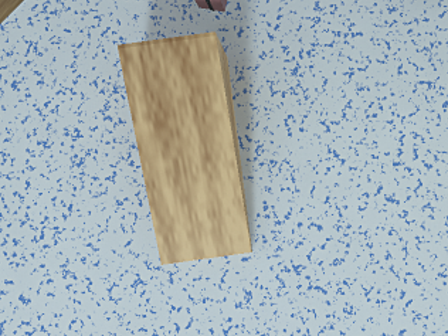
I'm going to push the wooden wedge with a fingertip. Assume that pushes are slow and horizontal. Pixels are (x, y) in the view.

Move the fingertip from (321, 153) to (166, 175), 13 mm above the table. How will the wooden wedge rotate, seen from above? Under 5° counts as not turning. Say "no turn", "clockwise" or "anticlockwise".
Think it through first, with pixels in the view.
In the view, it goes mostly left.
The center of mass is at (187, 126).
The push's line passes below the center of mass.
Pushing left, below the center of mass, turns it clockwise.
Answer: clockwise
